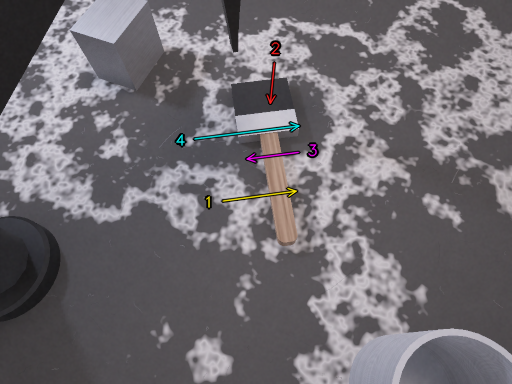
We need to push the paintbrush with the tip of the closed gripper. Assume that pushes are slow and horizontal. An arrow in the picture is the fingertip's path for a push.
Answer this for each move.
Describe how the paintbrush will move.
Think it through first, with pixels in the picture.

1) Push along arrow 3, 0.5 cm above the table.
Center of mass: (268, 134)
Path: (298, 152) to (247, 158)
Looking along the push, its line passes 2.5 cm left of the center of mass.
Pushing on the left turns it clockwise.
Answer: It slides, and turns clockwise by about 25° (seen from above).
